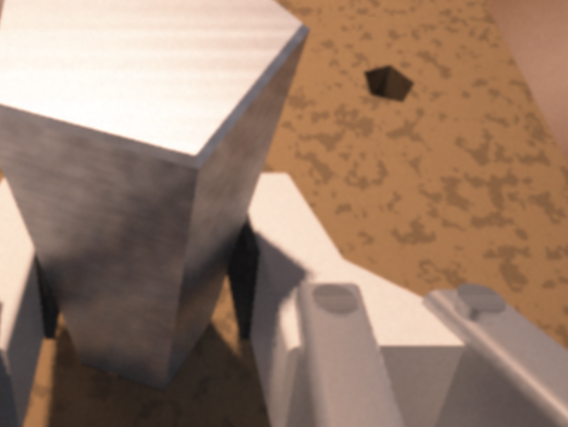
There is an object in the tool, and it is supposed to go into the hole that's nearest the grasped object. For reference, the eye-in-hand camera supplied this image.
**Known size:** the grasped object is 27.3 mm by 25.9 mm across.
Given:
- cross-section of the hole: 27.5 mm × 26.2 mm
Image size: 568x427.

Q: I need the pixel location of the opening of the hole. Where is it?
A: (141, 320)
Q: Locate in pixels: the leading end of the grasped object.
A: (141, 320)
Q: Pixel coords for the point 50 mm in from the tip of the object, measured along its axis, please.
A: (139, 203)
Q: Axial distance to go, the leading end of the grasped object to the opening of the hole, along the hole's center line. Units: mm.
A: 0 mm
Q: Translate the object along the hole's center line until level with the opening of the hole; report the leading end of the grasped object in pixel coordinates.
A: (141, 321)
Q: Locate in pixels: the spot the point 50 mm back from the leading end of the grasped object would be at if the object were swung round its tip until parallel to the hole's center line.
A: (138, 203)
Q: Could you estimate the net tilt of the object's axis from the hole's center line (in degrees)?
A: 0 deg
